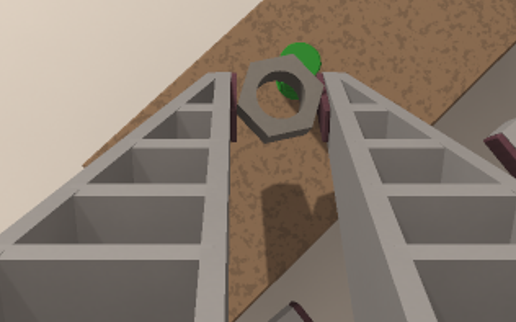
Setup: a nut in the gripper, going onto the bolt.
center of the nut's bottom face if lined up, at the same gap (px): (303, 51)
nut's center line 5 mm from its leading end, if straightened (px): (277, 97)
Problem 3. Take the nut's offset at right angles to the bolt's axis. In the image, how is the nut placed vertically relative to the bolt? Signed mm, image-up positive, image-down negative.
-9.6 mm
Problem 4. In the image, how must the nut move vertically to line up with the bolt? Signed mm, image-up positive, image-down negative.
+9.6 mm
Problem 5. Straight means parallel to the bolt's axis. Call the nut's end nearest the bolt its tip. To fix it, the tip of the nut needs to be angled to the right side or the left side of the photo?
It needs to be angled to the right side.
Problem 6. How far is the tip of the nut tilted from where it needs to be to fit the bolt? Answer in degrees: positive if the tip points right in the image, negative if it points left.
-4°
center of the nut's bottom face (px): (276, 104)
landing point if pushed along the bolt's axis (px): (274, 112)
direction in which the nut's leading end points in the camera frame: [-0.08, 0.24, 0.97]
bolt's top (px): (300, 61)
